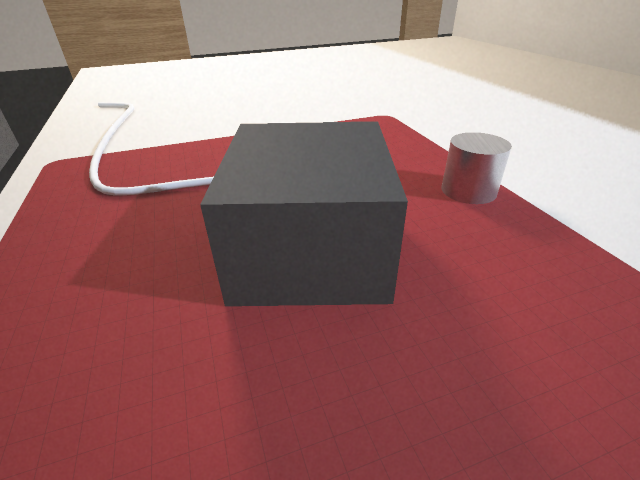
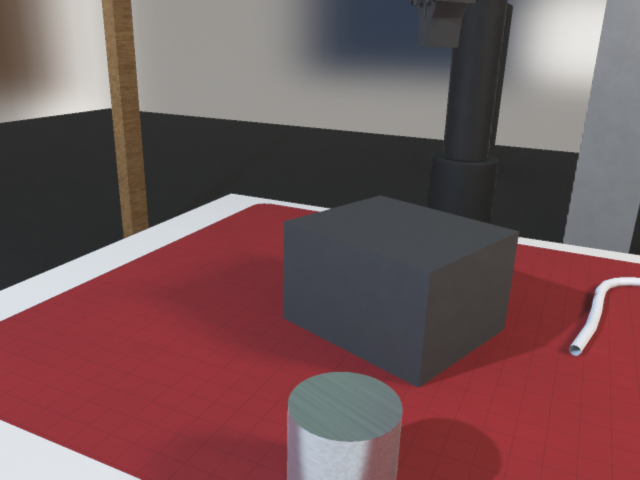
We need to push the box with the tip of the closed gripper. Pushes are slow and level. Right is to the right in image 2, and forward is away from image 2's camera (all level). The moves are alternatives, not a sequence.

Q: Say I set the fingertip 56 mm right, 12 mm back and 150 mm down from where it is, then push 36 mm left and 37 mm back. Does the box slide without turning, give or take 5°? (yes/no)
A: no

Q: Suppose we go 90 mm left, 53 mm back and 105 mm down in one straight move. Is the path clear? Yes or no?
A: No

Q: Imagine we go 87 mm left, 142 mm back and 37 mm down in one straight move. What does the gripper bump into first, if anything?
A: Nothing
